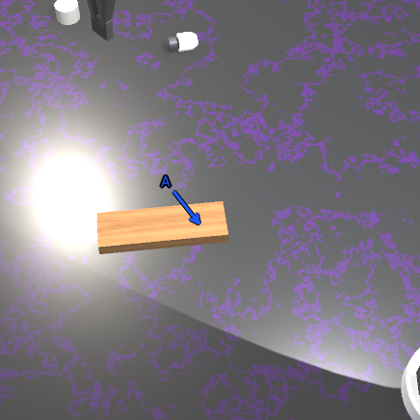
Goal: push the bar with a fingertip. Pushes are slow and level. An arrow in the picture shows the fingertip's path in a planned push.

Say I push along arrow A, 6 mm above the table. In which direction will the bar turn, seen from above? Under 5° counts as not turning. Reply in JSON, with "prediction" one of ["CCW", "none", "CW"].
{"prediction": "CW"}
